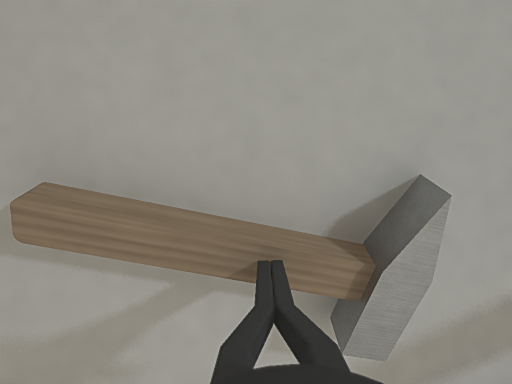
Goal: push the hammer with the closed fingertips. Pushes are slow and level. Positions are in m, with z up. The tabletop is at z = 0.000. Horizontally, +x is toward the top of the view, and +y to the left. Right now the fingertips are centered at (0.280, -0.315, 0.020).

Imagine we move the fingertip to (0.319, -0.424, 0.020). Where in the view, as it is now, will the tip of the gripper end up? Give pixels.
(509, 197)

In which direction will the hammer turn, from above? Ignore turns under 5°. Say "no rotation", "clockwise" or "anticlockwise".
clockwise

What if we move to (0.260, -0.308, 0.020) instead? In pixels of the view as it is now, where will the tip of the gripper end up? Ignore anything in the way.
(256, 301)
